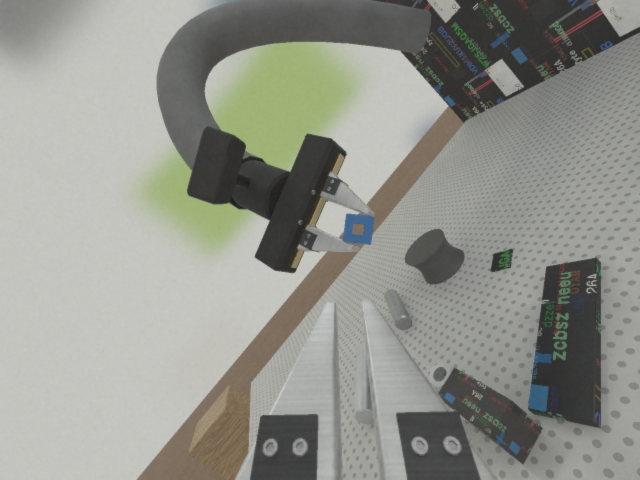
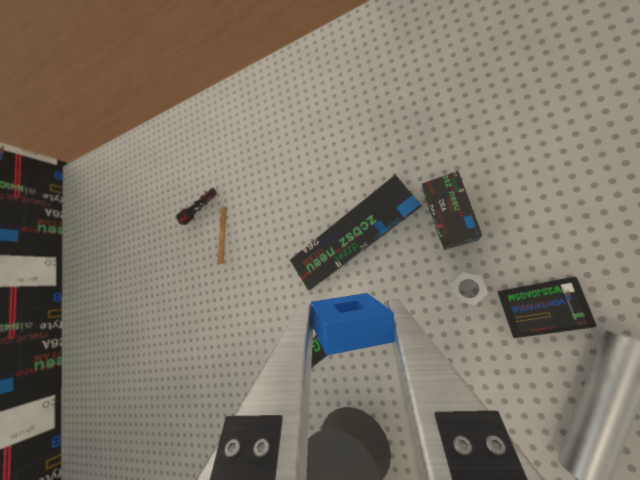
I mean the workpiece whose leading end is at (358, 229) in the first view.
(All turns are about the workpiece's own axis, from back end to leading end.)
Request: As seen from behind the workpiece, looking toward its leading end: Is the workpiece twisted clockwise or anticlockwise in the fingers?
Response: clockwise
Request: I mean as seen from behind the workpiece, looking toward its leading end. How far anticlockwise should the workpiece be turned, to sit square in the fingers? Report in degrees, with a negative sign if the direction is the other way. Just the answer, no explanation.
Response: +16
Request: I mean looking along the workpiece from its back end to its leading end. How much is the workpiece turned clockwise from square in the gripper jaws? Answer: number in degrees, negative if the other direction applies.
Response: +16
